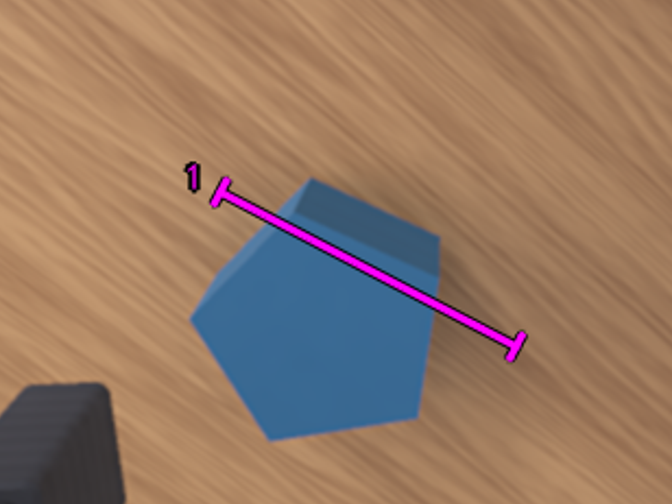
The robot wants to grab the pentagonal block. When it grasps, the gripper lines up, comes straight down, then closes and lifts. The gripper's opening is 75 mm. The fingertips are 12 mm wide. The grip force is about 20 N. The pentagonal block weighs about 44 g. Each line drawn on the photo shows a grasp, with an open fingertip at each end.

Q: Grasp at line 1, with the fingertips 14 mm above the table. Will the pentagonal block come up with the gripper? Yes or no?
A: Yes
